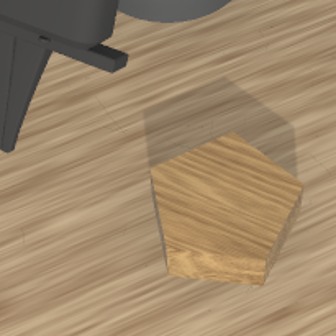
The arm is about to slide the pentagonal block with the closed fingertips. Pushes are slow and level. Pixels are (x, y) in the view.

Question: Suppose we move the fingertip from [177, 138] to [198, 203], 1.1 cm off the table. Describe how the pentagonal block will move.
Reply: It slides, and turns counterclockwise by about 10° (seen from above).
